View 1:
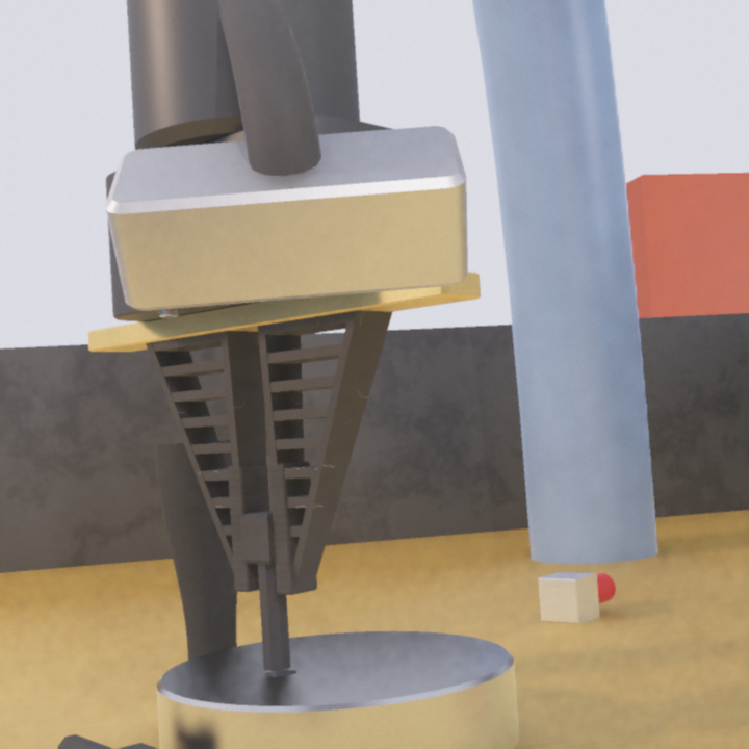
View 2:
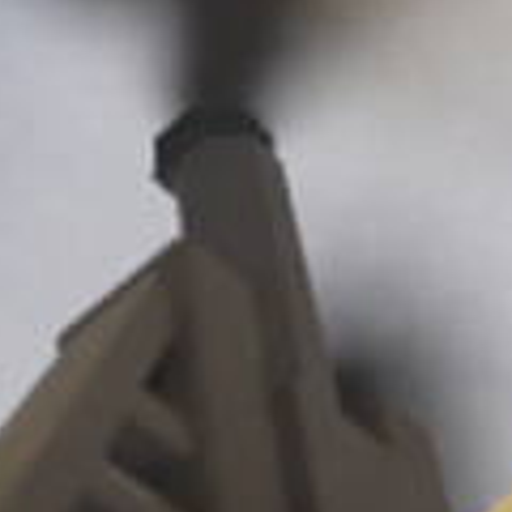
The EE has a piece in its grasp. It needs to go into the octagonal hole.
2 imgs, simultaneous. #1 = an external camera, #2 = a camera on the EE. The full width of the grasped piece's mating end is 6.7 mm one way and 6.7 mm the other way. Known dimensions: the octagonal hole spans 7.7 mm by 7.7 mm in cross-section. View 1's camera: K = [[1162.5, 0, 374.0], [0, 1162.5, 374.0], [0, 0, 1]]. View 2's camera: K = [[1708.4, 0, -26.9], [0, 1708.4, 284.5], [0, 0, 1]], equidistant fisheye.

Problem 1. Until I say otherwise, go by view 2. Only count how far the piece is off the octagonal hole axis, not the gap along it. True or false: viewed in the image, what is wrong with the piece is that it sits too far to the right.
True
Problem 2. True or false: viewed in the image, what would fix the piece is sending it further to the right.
False
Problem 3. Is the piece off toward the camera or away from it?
away
